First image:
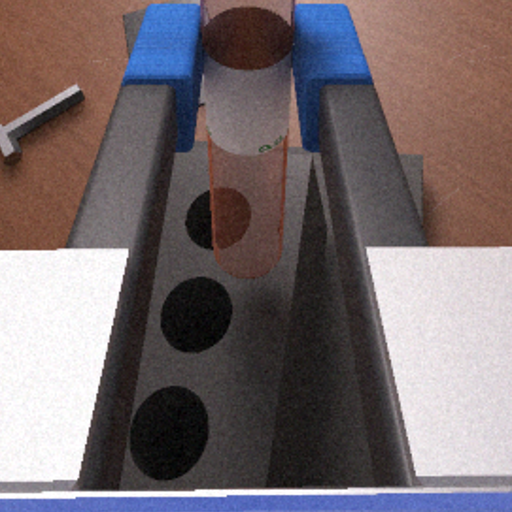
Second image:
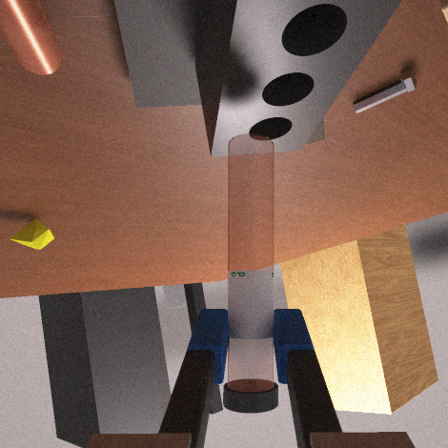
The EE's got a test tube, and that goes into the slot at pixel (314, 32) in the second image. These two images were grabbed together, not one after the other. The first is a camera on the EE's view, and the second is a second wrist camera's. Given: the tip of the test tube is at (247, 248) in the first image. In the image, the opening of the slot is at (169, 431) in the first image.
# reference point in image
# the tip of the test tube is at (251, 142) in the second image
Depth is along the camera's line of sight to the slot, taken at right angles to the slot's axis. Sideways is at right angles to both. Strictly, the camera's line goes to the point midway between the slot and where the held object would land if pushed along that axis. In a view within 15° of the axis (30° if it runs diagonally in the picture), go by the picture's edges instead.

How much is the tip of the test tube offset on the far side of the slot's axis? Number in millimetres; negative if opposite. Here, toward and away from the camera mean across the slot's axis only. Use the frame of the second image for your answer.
29

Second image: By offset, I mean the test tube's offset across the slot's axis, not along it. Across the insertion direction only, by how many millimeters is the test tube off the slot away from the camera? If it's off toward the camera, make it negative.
+29 mm

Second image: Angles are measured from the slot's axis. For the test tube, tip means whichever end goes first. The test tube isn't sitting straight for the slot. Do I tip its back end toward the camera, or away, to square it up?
Toward

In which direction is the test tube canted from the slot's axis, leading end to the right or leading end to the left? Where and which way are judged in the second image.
right

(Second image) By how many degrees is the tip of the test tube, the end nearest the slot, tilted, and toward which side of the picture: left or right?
11° to the right

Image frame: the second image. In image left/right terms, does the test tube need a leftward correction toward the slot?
No
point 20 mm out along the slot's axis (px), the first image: (143, 400)
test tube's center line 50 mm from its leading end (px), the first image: (247, 102)
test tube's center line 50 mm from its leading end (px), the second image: (250, 287)
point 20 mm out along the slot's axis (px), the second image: (328, 105)
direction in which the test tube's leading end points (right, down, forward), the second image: [0.00, -1.00, 0.00]
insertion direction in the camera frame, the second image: [-0.17, -0.98, 0.08]
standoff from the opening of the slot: 11 mm
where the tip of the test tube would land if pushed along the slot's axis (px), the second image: (245, 113)
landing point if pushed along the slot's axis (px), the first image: (255, 268)

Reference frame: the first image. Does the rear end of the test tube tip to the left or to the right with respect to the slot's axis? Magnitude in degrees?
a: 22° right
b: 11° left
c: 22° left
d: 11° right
d

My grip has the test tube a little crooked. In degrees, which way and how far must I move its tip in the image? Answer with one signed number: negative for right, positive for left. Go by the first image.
-11°
